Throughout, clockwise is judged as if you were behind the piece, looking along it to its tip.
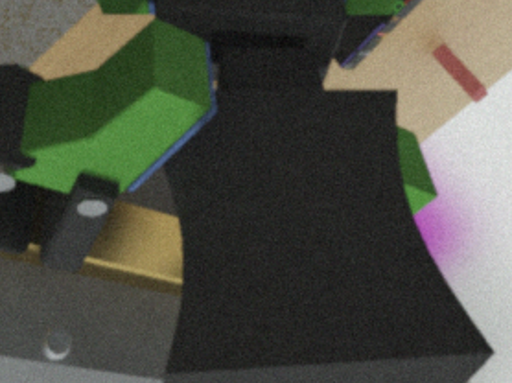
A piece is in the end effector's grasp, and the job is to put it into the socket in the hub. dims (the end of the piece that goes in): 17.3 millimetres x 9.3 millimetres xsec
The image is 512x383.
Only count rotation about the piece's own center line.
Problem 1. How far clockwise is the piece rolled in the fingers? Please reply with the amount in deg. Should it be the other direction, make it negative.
-30
